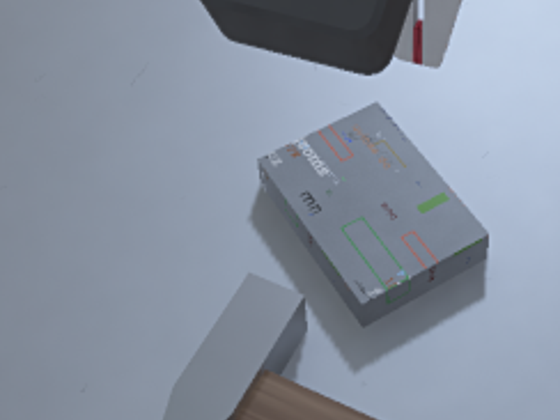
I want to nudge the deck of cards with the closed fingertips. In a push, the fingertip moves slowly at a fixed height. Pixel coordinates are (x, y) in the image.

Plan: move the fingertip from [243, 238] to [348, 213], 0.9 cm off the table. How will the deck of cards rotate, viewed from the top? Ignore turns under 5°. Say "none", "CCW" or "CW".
none
